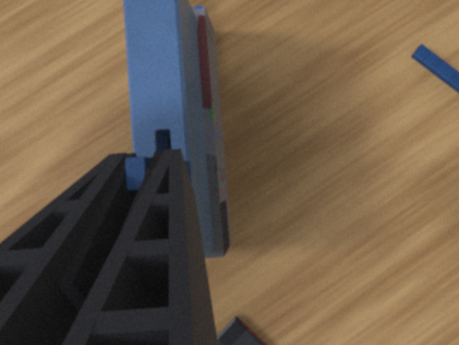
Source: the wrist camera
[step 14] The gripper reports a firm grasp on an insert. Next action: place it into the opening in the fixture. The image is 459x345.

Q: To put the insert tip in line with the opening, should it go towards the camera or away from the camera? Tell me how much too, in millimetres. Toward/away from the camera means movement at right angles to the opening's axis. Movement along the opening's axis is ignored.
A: 9 mm away
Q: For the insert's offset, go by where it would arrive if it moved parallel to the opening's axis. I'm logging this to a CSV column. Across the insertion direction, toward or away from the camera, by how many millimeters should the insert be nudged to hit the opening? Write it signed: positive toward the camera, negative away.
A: -9
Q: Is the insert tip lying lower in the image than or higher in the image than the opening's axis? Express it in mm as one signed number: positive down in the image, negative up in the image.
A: 9
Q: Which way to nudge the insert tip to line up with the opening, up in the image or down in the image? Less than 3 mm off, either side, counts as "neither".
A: up
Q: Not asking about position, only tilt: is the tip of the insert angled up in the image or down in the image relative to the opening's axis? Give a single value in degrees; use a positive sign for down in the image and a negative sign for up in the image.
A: -1
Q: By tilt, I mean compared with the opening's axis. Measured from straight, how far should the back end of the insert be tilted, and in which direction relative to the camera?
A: 2°, toward the camera
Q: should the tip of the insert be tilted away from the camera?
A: yes
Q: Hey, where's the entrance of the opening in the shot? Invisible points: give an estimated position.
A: x=163, y=141
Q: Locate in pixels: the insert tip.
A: x=184, y=172
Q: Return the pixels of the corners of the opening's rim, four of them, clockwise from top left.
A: x=154, y=130, x=170, y=128, x=171, y=152, x=156, y=153
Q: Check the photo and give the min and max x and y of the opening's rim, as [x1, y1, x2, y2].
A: [154, 128, 171, 153]
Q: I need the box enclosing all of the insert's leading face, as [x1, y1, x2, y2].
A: [176, 160, 191, 183]
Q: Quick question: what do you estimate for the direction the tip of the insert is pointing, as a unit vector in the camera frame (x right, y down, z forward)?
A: [0.01, 0.05, 1.00]
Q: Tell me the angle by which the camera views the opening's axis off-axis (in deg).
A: 18
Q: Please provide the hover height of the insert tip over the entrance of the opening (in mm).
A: 2
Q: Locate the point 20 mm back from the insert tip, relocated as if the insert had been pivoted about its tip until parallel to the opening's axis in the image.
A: x=166, y=172
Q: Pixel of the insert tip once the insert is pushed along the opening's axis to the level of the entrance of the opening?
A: x=185, y=172
